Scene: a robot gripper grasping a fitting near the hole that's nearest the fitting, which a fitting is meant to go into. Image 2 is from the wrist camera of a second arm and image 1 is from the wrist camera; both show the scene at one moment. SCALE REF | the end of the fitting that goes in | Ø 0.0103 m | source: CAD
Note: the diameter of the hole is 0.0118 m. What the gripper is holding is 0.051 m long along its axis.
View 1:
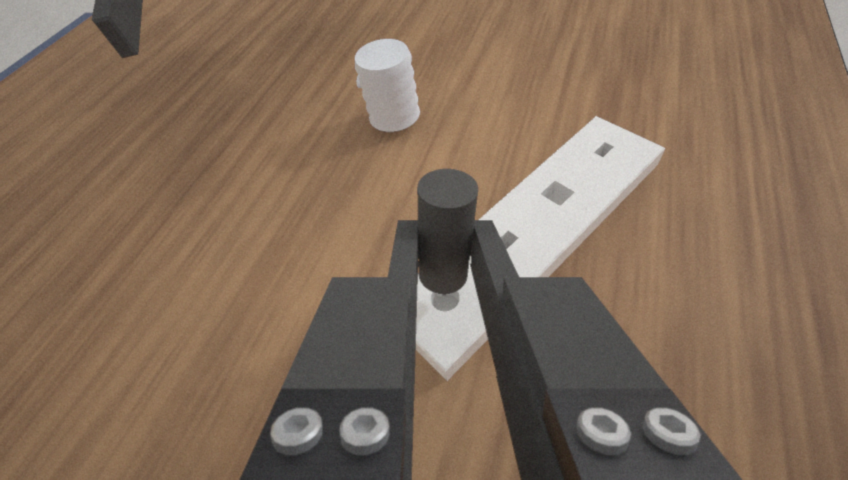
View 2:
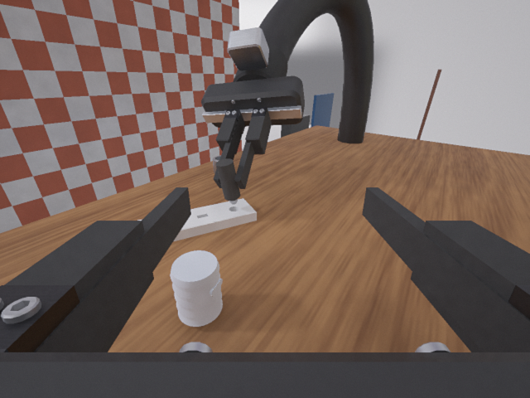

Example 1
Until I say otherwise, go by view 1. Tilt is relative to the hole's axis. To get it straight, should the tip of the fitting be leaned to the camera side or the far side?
Lean it 7° to the far side.
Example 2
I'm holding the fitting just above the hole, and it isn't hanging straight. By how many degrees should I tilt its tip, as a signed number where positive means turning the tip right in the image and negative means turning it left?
8°
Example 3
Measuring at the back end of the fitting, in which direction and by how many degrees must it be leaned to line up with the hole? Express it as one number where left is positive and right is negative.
+8°
